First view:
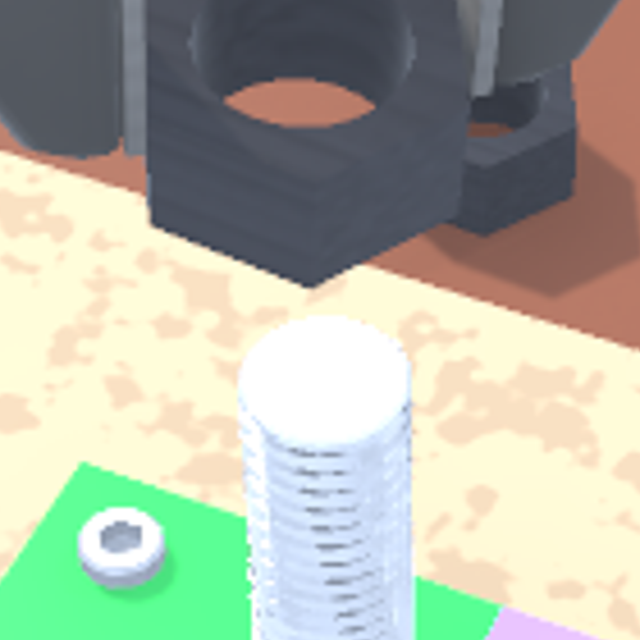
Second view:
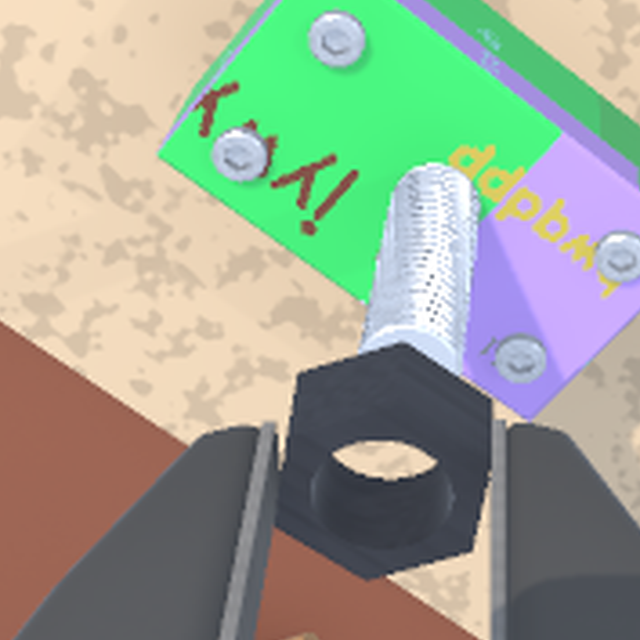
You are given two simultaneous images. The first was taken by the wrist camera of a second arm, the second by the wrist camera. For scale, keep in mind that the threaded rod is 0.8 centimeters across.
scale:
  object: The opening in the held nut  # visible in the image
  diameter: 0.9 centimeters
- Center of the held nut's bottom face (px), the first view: (297, 158)
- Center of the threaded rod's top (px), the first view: (324, 376)
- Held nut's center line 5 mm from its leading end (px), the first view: (300, 74)
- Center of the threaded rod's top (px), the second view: (407, 371)
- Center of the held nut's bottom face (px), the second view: (388, 426)
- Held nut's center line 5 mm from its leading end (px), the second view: (383, 477)
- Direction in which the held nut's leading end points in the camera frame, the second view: [-0.01, -0.51, 0.86]
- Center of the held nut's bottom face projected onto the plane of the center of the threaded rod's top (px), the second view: (403, 341)
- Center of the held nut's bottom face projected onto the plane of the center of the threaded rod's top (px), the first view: (304, 337)
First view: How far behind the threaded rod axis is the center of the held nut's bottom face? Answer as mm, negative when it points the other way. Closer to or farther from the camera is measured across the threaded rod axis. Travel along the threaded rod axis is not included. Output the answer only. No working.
2
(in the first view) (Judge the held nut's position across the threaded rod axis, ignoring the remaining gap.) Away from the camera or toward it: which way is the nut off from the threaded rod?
away
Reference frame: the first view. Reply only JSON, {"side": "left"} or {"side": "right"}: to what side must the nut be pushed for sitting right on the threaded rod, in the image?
{"side": "right"}
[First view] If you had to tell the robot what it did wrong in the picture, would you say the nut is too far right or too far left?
I'd say it's too far left.
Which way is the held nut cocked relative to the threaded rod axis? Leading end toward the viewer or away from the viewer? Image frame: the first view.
Away
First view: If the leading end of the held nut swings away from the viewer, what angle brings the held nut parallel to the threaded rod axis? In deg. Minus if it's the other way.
-5
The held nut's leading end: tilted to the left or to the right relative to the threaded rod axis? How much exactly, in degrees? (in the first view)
Left, 3°
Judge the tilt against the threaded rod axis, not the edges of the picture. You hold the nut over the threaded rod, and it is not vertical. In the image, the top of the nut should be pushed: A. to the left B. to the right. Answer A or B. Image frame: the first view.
A
